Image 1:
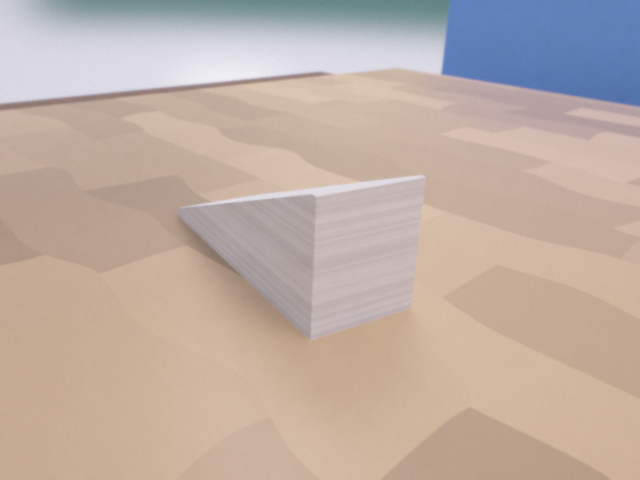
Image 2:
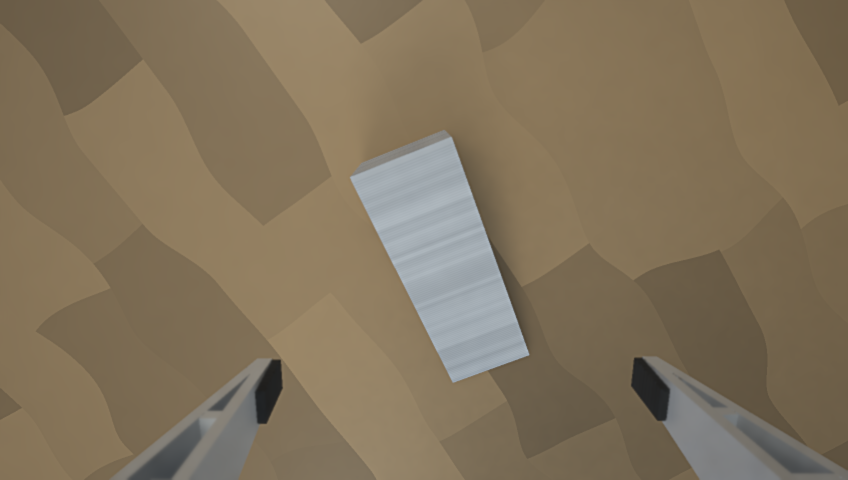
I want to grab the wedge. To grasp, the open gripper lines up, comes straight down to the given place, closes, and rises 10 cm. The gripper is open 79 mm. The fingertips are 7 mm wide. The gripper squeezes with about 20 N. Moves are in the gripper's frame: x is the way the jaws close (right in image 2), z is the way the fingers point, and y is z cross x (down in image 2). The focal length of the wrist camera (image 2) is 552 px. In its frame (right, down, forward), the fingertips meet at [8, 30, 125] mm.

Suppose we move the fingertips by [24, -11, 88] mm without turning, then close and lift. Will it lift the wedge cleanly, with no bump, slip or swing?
No.
